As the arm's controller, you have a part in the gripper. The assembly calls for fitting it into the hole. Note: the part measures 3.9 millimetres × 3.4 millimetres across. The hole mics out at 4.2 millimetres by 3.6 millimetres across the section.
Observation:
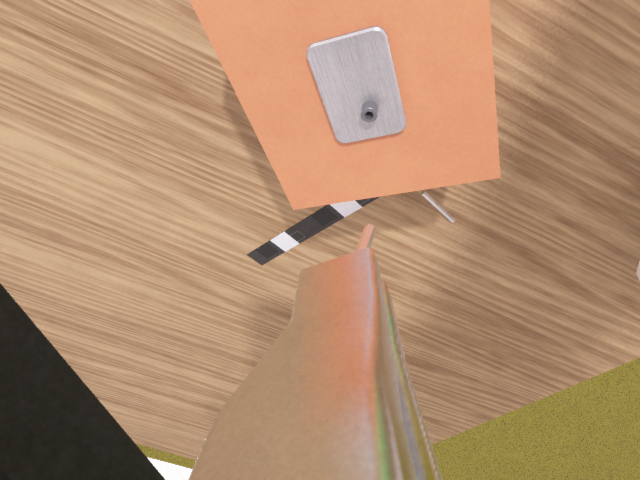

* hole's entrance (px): (369, 115)
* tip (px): (370, 228)
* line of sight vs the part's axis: 32.7°
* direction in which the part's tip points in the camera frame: [0.28, -0.53, 0.80]
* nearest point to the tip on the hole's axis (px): (356, 230)
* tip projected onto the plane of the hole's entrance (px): (379, 113)
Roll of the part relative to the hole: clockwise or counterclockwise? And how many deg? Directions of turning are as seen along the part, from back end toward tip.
Can't tell exactly from this view: somewhere between 12.0° clockwise and 18.0° counterclockwise. A closer look or another angle would help.
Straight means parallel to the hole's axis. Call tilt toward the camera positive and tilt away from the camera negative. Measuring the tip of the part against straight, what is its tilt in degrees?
-13.9°
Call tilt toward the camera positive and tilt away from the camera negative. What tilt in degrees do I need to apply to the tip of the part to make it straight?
+13.9°
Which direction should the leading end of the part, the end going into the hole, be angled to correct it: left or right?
left
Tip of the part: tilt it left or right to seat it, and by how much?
Left by 8.6°
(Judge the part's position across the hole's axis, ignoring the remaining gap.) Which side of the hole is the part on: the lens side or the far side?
the lens side
